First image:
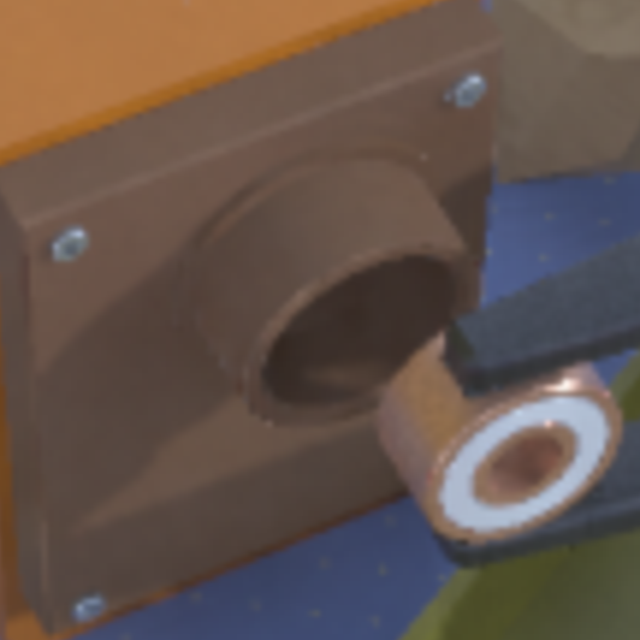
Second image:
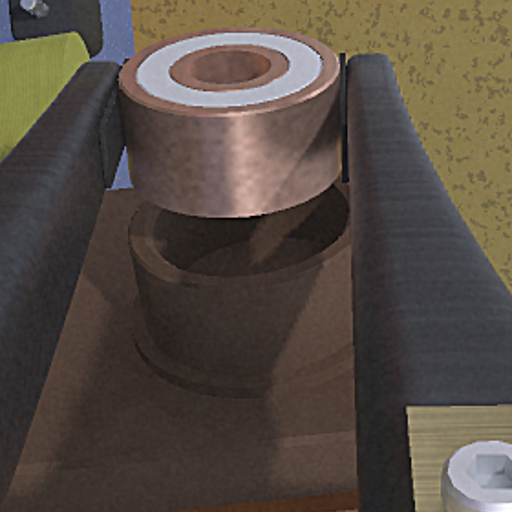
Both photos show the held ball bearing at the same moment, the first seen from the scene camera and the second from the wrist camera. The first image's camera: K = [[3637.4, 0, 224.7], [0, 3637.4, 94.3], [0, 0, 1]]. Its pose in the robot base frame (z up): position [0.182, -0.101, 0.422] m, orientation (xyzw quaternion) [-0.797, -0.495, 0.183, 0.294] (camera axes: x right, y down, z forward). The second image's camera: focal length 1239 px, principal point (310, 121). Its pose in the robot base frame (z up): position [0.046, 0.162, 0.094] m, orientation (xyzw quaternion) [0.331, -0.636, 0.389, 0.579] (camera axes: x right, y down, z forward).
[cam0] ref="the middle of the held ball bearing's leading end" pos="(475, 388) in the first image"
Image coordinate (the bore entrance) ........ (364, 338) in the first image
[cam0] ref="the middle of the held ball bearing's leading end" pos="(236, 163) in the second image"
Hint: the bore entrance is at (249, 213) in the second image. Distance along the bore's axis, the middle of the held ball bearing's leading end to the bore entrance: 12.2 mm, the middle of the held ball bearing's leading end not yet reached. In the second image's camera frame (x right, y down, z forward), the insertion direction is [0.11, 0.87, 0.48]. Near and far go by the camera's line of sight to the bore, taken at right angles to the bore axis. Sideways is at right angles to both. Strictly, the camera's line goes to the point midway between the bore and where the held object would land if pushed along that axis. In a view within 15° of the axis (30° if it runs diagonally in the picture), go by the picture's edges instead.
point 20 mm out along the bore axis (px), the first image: (446, 464)
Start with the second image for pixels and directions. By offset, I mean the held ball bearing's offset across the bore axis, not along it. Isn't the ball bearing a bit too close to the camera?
Yes
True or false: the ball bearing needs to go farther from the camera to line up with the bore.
True
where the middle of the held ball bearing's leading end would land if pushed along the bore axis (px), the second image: (250, 248)
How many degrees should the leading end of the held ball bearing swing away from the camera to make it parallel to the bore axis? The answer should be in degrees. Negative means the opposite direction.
2
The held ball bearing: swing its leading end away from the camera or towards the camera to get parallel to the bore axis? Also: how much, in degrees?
away, 2°
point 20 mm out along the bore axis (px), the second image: (227, 75)
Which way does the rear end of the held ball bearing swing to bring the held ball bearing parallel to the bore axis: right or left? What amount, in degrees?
left, 5°
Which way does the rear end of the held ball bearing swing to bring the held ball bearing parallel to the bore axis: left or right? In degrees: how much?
left, 5°
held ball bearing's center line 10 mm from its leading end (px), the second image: (230, 86)
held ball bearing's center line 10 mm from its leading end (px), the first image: (515, 449)
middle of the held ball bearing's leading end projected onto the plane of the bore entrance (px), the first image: (425, 312)
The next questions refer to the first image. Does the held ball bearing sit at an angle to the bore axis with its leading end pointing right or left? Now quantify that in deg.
right, 1°
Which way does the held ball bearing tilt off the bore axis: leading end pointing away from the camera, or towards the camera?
away
